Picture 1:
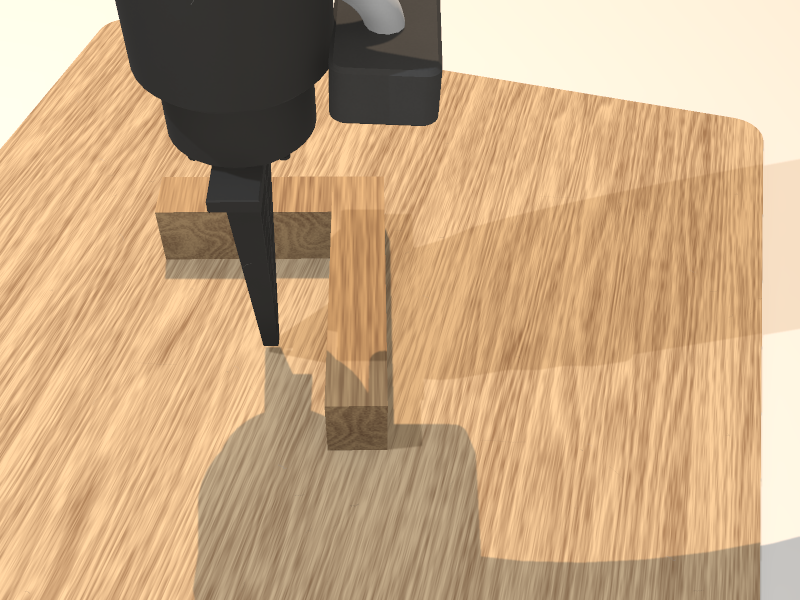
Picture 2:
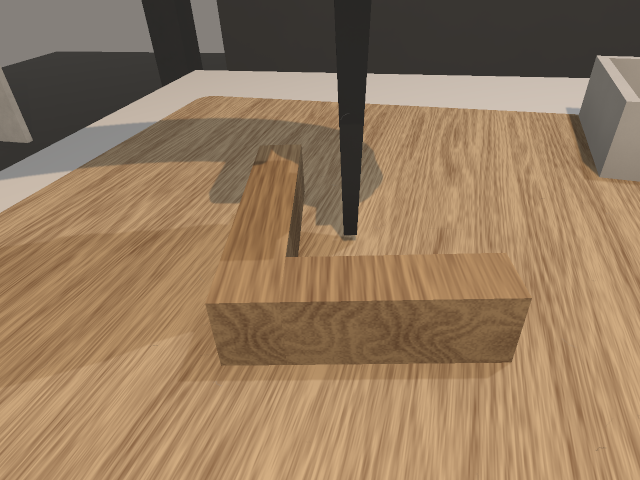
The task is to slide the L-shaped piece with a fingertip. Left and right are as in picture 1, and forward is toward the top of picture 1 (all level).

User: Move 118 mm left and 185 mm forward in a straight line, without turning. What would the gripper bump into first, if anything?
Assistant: The L-shaped piece
